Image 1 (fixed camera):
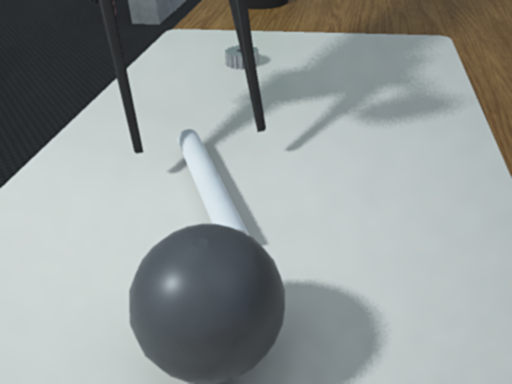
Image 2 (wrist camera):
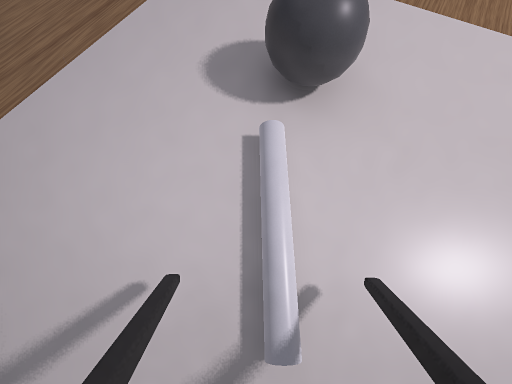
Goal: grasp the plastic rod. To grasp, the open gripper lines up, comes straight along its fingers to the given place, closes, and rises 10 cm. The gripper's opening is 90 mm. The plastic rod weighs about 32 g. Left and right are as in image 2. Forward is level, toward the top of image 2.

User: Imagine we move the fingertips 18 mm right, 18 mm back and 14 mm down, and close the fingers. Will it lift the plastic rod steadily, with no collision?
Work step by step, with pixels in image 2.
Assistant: Open fingertips: (218, 316) and (393, 319)
Their height above the table: 10 mm
Way in: clear.
The fingers overlap it by 12 mm from their tips.
Width at the pads: 17 mm
Once gripped, the pads press on it about 10° from head-on.
Weight: about 32 g
Center of mass: (276, 222)
The pads can hold that.
Answer: Yes.

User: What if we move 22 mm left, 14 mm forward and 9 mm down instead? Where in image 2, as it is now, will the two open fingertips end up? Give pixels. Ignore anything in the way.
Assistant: (146, 251) and (311, 254)

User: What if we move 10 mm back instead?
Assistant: (177, 300) and (367, 303)

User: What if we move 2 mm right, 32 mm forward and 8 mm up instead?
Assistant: (187, 211) and (362, 215)

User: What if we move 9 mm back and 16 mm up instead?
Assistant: (166, 300) and (384, 303)

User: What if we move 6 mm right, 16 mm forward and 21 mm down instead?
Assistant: (203, 251) and (354, 254)

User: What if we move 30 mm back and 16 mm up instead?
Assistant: (157, 361) and (397, 365)

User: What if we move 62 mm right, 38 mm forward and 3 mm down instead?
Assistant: (299, 207) and (457, 210)
